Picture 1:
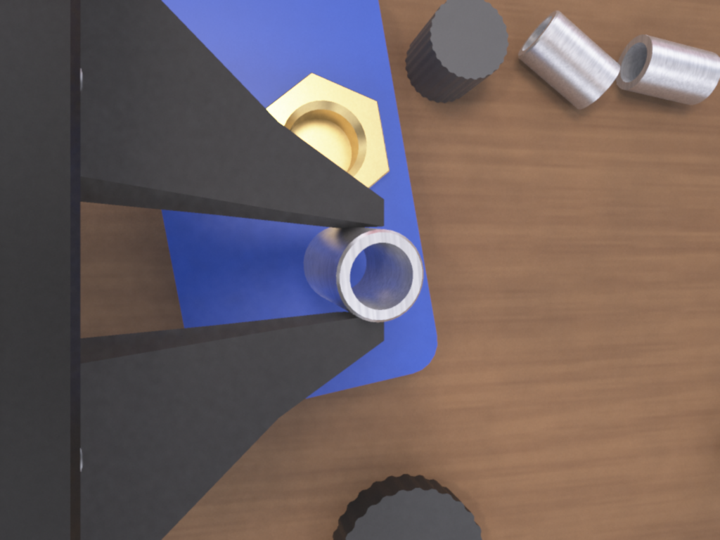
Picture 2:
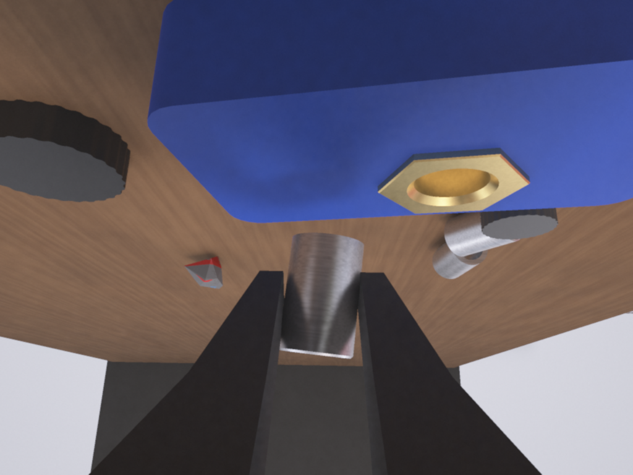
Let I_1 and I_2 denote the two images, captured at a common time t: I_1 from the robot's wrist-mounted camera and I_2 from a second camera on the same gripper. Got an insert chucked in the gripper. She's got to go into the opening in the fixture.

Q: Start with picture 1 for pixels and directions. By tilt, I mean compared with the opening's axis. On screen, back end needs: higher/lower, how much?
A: Higher, 6°
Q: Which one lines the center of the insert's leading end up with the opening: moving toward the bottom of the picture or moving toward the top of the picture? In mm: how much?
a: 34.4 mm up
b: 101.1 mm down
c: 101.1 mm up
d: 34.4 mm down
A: a
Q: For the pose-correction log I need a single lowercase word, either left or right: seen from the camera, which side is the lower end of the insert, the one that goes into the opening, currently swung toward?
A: left
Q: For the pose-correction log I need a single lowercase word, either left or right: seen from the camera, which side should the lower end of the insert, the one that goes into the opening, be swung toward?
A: right
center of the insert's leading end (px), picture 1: [340, 263]
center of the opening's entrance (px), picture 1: [324, 143]
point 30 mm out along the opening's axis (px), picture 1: [345, 115]
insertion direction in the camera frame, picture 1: [-0.22, 0.00, 0.98]
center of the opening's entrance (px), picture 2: [451, 188]
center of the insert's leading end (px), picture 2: [328, 241]
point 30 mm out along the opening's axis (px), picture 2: [460, 294]
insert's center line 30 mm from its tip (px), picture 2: [315, 353]
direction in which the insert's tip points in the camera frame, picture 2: [0.12, -0.97, 0.22]
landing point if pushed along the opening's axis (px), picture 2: [328, 189]
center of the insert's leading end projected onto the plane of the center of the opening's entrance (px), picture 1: [330, 264]
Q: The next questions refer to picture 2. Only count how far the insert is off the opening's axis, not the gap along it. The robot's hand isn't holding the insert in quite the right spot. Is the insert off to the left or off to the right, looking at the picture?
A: It's off to the left.
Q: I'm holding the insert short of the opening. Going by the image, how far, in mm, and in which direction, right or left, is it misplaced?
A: 34.3 mm, left
